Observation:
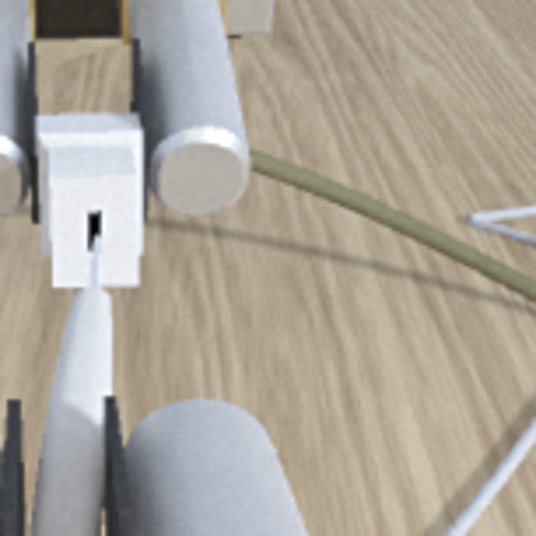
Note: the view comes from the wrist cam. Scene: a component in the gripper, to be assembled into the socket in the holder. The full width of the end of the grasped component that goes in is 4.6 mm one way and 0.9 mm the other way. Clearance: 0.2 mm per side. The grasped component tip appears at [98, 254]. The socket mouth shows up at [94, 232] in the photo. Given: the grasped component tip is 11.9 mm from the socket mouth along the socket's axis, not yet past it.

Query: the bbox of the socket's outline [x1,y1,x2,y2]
[88, 212, 100, 251]
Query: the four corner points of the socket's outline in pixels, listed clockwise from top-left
[88, 212], [99, 212], [100, 251], [89, 251]
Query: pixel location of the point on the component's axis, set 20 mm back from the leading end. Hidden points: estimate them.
[87, 348]
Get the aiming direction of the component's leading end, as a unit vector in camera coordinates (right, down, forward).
[0.09, -0.62, 0.78]
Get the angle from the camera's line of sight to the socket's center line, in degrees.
20
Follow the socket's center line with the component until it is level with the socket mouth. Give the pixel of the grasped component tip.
[94, 218]
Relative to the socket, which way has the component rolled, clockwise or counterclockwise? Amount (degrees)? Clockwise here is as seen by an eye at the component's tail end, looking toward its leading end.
3° clockwise
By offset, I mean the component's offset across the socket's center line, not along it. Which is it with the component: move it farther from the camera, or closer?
Move it farther from the camera, 1.7 mm.
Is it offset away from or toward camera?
Toward
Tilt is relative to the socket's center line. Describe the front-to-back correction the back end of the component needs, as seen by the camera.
Leaning toward the camera
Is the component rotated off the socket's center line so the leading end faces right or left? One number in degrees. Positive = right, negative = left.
+6
